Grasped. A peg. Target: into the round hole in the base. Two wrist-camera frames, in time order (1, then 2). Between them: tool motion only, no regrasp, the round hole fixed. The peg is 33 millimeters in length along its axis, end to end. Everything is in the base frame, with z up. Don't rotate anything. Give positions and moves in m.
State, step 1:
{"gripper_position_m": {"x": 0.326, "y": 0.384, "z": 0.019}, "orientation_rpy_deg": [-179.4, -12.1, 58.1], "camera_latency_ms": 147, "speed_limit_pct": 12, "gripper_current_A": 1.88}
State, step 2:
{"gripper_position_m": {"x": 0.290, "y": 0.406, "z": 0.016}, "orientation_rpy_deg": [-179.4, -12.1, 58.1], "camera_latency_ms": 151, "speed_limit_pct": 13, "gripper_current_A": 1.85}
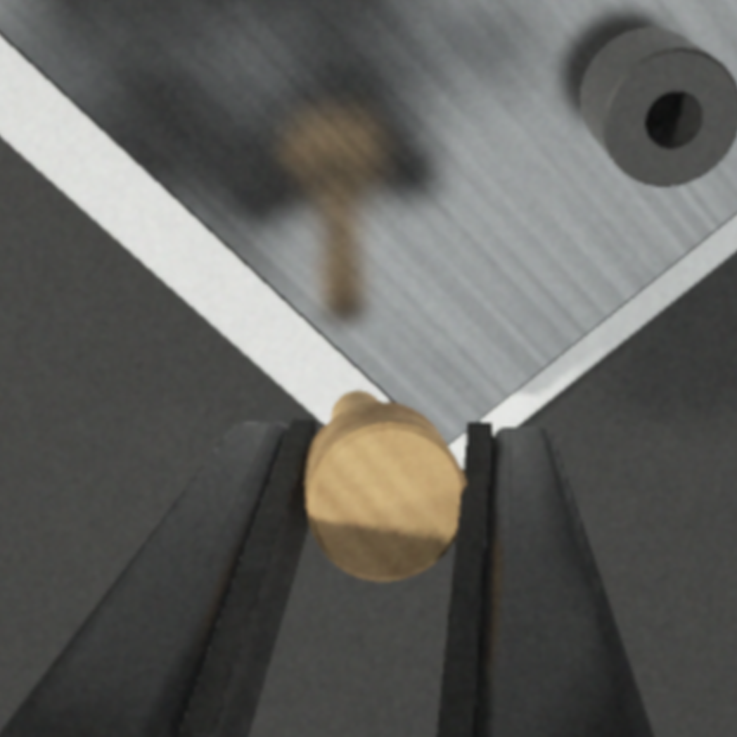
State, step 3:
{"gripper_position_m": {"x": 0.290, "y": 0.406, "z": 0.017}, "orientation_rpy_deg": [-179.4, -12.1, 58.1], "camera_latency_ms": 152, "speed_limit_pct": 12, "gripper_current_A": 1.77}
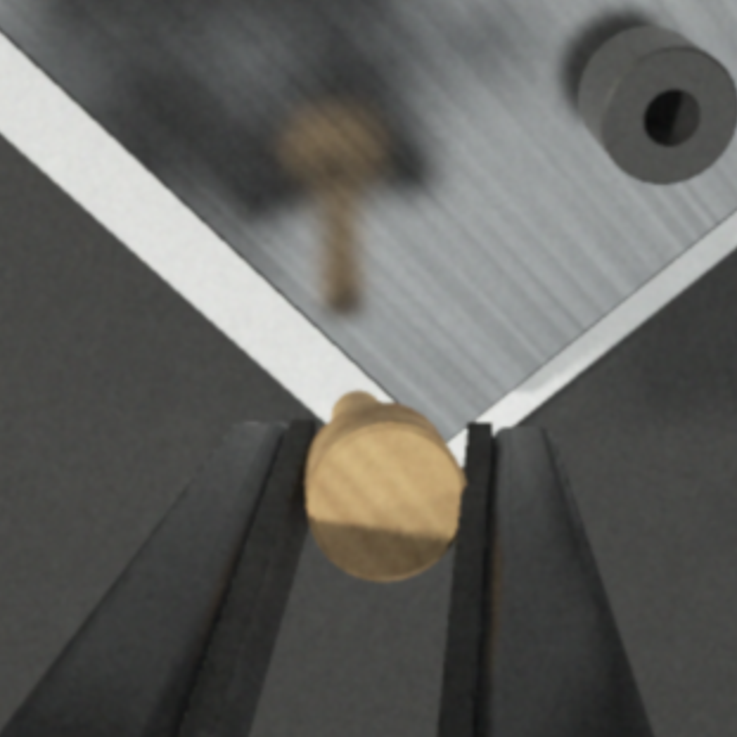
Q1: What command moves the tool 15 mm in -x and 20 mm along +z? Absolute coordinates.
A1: {"x": 0.275, "y": 0.406, "z": 0.037}
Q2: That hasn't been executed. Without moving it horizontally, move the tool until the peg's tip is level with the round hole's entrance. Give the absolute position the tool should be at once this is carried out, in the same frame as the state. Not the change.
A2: {"x": 0.290, "y": 0.406, "z": 0.014}
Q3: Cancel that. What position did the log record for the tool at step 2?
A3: {"x": 0.290, "y": 0.406, "z": 0.016}
